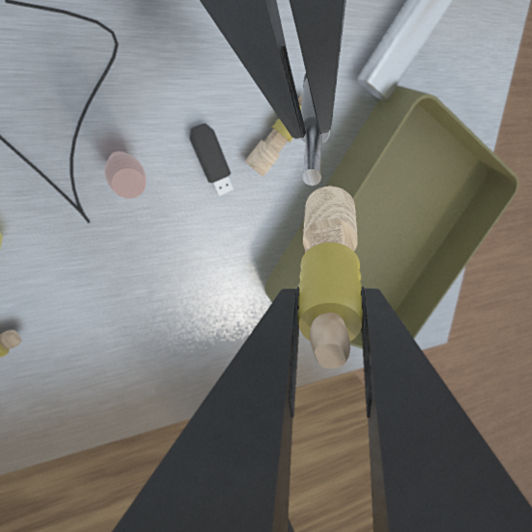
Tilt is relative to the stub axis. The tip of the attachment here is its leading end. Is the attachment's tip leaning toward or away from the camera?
It's leaning away from the camera.
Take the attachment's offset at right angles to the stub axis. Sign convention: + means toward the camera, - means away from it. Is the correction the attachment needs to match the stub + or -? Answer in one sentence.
The correction is +.
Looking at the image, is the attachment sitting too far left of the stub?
No
